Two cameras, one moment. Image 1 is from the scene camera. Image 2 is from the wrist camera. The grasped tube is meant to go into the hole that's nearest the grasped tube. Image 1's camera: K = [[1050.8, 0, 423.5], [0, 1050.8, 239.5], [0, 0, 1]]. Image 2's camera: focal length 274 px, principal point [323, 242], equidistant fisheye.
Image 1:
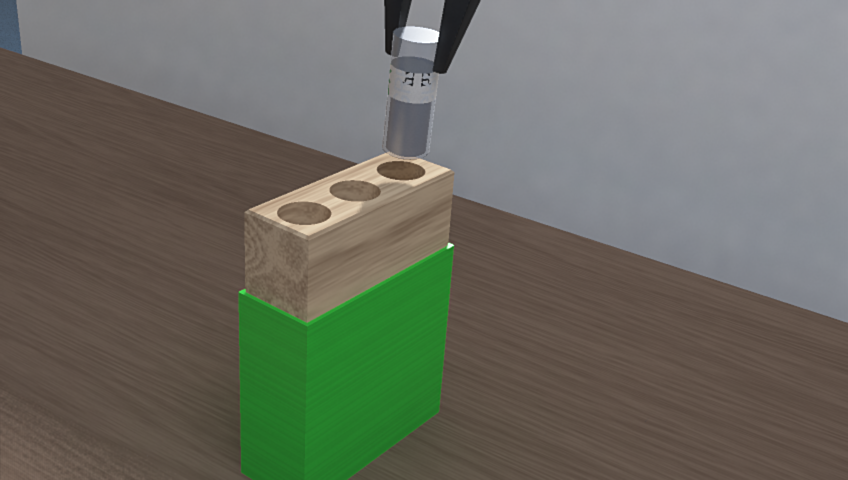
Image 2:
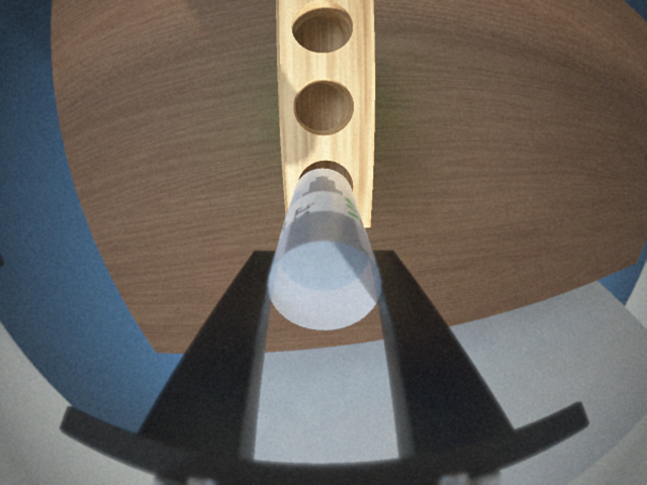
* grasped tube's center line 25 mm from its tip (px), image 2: [323, 216]
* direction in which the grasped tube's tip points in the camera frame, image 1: [-0.11, 0.87, 0.47]
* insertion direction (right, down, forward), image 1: [-0.07, 0.89, 0.45]
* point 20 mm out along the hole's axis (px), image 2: [328, 200]
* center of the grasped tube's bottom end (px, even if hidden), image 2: [322, 196]
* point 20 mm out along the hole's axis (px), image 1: [402, 139]
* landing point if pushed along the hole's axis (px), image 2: [321, 188]
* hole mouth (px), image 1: [401, 170]
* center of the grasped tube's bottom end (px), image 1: [405, 150]

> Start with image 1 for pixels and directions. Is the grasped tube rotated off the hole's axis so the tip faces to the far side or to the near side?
far side

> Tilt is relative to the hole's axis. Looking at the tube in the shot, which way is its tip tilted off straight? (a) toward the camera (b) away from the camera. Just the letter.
b

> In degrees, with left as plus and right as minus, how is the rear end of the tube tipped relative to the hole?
-3°

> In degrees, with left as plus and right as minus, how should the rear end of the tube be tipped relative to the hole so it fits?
+3°
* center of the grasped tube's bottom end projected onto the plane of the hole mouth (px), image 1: [404, 171]

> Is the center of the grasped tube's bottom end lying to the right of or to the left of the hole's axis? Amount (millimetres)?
1.9 mm right

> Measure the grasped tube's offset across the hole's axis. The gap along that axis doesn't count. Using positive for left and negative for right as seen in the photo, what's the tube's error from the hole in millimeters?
-1.9 mm
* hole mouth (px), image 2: [325, 187]
